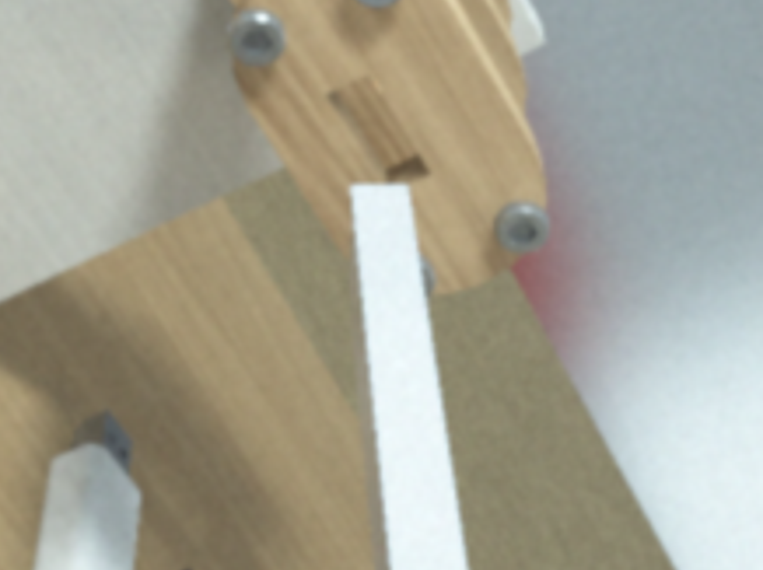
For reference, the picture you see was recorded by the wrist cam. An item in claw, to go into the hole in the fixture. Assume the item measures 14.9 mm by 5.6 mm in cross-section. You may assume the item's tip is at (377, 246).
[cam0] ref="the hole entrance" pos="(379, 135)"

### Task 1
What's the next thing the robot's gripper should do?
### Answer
Swing the item's rear end 2° left, pivoting on its tip. Twist it 29° counterclockwise, as seen from its rear end. Shift the item 1 mm right and 1 mm farther from the camera. Then push it straight in.

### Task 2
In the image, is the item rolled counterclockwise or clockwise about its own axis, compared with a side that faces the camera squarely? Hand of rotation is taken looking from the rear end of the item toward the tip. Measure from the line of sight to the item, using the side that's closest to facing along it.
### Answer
clockwise
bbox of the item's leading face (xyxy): [349, 183, 406, 307]
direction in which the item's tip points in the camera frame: [-0.05, -0.51, 0.86]
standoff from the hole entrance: 25 mm
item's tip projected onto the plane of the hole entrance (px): (371, 127)
